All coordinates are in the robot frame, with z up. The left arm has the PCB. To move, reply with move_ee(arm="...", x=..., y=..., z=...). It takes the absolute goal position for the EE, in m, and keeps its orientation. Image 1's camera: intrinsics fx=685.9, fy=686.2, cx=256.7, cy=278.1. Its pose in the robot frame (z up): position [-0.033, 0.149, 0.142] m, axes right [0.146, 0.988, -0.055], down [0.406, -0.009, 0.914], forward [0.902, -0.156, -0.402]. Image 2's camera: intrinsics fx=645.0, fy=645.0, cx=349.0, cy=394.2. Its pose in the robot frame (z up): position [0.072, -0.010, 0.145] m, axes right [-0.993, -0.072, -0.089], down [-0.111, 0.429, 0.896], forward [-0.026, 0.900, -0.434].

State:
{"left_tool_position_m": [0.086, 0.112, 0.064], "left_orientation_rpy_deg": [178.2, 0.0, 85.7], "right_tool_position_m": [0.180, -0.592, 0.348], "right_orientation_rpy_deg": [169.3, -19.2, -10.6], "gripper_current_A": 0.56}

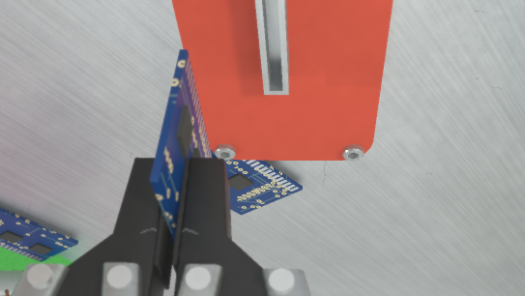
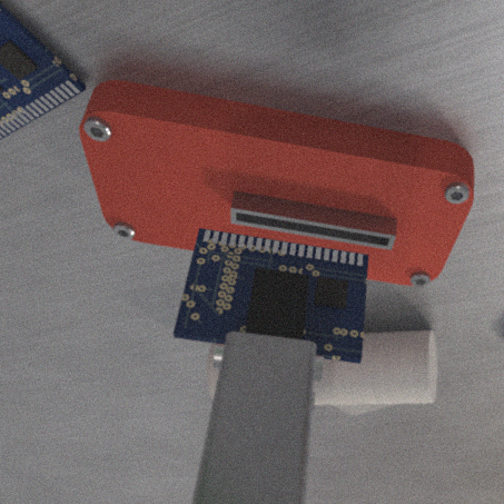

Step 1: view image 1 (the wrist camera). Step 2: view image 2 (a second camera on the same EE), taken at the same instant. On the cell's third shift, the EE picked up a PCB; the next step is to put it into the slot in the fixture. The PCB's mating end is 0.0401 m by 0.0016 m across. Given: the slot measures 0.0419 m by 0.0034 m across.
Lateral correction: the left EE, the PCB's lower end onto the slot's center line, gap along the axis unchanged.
move_ee(arm="left", x=0.081, y=0.128, z=0.064)
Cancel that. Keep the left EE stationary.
move_ee(arm="left", x=0.086, y=0.112, z=0.064)
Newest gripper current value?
0.56 A
